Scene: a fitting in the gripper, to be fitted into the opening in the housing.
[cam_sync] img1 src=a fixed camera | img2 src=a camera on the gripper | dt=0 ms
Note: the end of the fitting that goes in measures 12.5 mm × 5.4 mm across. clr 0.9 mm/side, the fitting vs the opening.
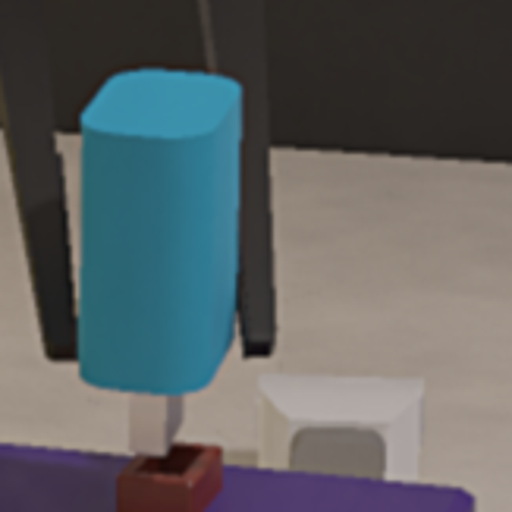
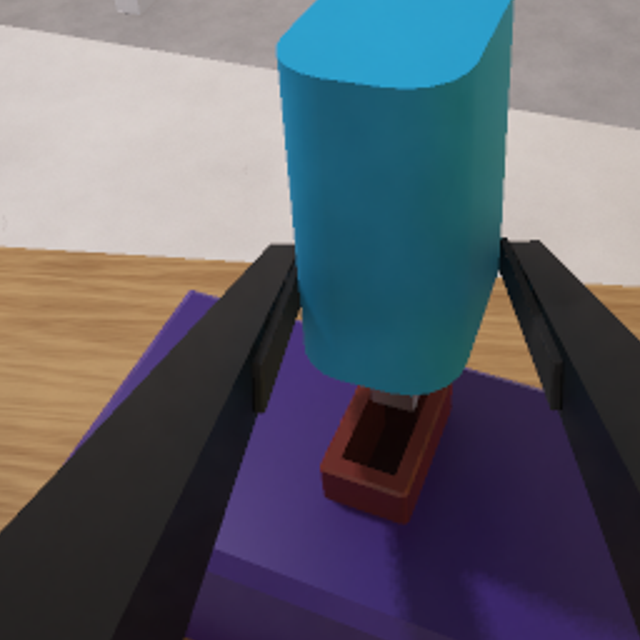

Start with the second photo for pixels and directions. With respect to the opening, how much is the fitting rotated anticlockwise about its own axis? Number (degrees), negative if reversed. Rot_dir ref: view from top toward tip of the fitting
2

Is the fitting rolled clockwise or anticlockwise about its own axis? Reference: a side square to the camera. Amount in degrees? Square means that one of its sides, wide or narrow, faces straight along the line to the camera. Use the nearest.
18 degrees clockwise

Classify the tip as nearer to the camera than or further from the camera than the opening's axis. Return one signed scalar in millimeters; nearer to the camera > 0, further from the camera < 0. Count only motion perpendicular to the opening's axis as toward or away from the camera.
-3.8

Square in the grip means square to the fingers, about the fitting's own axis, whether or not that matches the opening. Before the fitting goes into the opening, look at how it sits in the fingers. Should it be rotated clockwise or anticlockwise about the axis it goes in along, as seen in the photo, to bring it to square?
It should be rotated anticlockwise.

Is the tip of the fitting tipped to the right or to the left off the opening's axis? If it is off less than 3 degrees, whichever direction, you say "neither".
neither

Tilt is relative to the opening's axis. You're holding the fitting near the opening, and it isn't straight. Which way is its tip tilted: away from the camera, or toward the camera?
toward

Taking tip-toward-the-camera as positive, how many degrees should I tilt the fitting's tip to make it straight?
-6 degrees
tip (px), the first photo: (156, 438)
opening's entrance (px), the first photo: (170, 459)
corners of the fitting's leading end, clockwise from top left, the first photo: (147, 420), (182, 424), (164, 456), (129, 452)
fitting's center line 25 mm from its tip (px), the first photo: (159, 272)
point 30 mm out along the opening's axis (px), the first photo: (174, 256)
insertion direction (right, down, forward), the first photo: [-0.02, 0.99, 0.13]
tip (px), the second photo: (407, 371)
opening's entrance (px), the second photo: (388, 419)
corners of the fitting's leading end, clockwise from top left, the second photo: (402, 335), (439, 343), (413, 411), (373, 402)
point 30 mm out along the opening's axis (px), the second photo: (379, 252)
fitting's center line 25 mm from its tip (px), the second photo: (405, 215)
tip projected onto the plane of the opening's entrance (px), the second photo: (408, 393)
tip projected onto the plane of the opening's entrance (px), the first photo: (155, 468)
